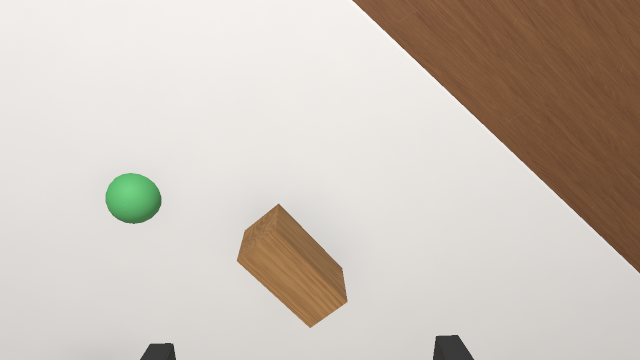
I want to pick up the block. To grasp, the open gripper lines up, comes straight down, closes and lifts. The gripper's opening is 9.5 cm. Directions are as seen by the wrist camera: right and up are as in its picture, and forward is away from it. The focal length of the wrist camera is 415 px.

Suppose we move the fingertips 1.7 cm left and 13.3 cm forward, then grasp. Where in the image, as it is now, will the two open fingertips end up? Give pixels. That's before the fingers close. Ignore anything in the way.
(217, 273) and (356, 270)

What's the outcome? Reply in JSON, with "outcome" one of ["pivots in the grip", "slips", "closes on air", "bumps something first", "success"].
{"outcome": "success"}
